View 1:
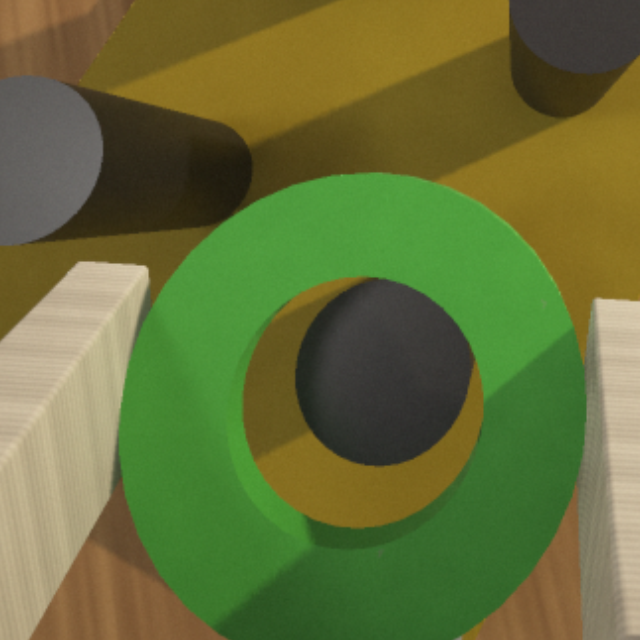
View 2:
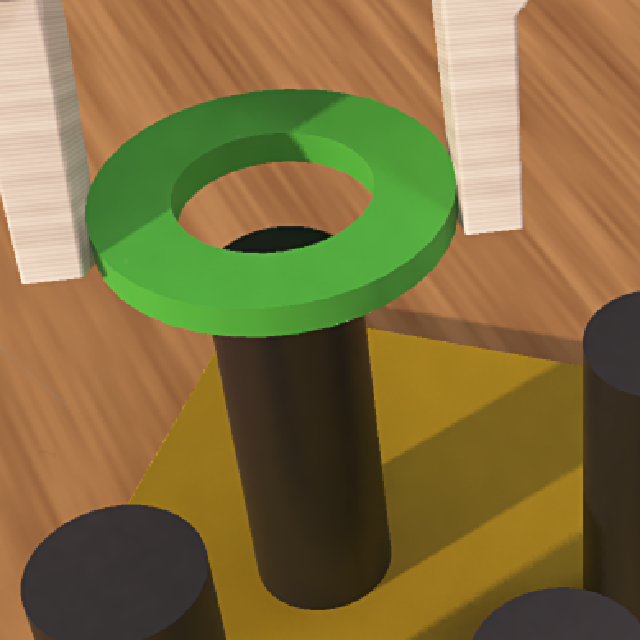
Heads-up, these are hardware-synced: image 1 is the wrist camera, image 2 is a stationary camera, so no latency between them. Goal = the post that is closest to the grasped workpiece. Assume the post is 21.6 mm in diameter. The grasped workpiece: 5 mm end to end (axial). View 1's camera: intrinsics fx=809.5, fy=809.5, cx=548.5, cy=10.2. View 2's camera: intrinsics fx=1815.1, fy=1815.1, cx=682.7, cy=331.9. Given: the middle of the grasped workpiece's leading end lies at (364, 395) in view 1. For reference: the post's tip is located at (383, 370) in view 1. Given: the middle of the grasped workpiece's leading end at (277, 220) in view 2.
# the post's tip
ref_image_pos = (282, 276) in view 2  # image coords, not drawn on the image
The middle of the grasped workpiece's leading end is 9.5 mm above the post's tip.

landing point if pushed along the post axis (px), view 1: (378, 377)
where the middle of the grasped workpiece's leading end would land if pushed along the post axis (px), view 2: (285, 271)

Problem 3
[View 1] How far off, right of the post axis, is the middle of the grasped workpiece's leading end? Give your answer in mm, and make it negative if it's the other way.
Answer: -0.6
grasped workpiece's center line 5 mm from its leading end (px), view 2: (273, 190)
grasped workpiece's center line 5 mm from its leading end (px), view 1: (356, 409)
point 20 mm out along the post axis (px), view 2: (264, 163)

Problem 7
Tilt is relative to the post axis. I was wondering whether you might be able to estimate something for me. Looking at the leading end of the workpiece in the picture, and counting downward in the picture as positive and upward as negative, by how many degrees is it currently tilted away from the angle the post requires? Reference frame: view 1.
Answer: -2.6°

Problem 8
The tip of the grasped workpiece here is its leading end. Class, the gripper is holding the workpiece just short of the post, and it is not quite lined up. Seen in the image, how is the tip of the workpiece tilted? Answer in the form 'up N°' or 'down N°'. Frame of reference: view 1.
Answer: up 2.6°
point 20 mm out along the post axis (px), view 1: (352, 412)

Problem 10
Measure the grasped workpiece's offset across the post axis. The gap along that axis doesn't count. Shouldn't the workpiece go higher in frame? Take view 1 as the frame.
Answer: Yes
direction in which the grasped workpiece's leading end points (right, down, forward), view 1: [-0.04, 0.18, 0.98]

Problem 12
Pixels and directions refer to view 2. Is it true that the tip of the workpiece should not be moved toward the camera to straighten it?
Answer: Yes
